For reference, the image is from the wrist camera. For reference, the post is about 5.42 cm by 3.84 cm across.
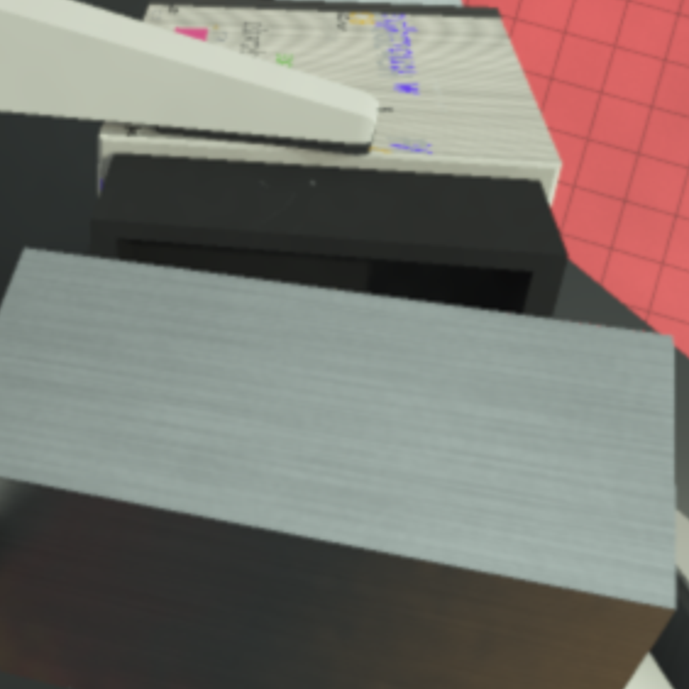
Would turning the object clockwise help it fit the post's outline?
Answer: Yes.
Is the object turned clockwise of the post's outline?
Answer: No.
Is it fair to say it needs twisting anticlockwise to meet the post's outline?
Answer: No
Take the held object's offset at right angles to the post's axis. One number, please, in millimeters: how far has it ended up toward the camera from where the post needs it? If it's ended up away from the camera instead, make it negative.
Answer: +7.3 mm
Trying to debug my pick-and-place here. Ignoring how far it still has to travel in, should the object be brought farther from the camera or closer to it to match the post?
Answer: Farther
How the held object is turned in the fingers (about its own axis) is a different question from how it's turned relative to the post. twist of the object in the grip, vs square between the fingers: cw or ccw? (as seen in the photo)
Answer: ccw
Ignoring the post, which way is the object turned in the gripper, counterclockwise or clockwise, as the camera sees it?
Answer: It's turned counterclockwise in the gripper.
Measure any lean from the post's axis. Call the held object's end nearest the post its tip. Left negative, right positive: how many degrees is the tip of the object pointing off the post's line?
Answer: 8°
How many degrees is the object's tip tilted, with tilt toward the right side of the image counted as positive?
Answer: 8°
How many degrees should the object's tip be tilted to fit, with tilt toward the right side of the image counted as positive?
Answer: -8°
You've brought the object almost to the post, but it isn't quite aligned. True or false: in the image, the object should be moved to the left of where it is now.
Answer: True
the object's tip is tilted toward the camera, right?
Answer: yes
